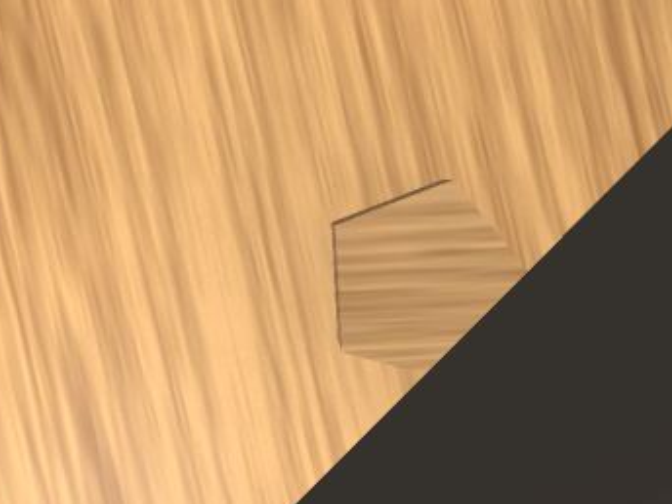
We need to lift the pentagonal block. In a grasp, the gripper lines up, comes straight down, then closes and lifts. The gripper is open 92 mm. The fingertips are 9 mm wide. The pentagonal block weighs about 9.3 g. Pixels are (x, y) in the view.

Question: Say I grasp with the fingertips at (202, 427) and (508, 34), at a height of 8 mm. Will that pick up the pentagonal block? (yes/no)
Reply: no
